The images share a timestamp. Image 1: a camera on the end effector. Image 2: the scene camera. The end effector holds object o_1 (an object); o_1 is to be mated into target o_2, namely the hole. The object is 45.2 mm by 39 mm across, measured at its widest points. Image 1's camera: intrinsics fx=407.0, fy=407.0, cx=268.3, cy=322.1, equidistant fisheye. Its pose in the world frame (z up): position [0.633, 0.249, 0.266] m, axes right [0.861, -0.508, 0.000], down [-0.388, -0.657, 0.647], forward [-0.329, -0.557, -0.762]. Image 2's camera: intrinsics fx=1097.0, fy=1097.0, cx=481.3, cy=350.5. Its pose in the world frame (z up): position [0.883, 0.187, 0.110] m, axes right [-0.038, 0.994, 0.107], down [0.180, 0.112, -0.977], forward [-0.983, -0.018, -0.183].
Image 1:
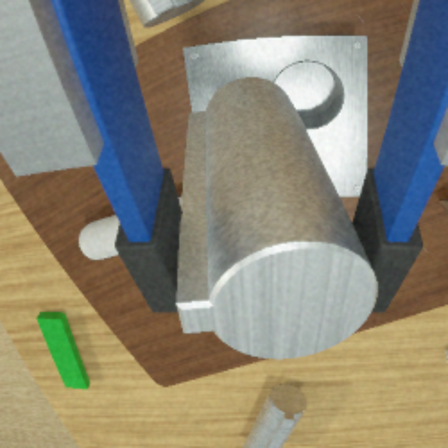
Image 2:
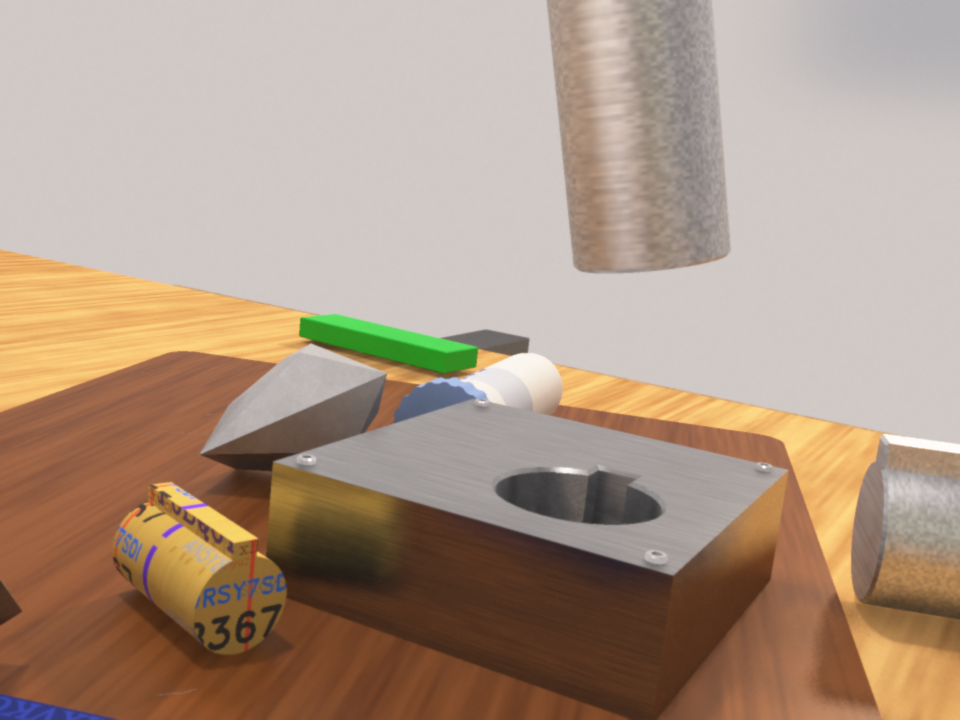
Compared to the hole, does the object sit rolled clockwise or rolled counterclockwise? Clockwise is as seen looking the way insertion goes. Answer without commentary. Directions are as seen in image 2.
Clockwise
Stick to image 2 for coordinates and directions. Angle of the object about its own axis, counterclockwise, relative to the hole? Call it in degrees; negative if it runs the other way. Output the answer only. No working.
-4.5
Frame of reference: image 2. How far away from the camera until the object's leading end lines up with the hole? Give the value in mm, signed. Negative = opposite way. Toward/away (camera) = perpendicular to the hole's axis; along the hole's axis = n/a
-28.2
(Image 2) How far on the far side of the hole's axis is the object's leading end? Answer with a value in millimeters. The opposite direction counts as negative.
28.2
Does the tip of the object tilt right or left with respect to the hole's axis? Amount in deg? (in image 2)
12.6° right
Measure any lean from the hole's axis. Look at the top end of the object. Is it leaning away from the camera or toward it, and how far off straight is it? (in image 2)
Toward the camera, 2.3 degrees
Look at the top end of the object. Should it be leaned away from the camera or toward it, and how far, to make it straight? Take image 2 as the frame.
Away from the camera, 2.3 degrees
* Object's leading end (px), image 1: (249, 117)
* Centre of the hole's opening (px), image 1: (307, 95)
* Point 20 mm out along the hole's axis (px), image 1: (311, 101)
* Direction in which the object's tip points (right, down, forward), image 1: [-0.13, -0.77, 0.63]
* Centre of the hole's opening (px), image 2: (578, 493)
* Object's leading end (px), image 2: (651, 261)
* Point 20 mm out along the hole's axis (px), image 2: (589, 411)
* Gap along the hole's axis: 53.9 mm
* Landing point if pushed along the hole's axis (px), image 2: (623, 467)
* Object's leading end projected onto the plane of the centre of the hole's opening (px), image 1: (254, 99)
